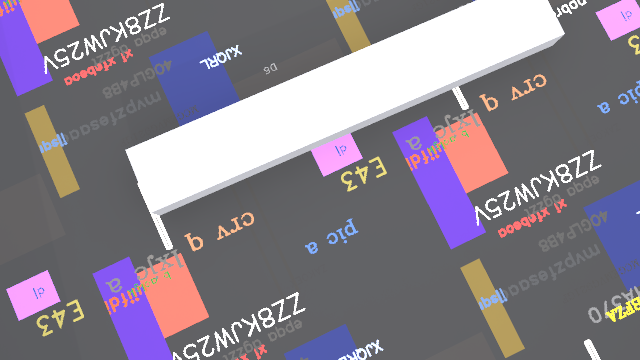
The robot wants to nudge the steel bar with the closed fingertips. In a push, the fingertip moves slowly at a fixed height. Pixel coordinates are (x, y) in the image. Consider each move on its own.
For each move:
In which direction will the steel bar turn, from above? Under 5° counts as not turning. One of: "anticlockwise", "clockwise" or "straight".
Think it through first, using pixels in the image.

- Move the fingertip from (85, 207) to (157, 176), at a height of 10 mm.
Center of mass: (347, 95)
The line of the push goes through the center of mass.
That leaves almost no lever to turn it.
Answer: straight

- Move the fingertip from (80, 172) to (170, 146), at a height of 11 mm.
Center of mass: (347, 95)
The line of the push goes through the center of mass.
That leaves almost no lever to turn it.
Answer: straight
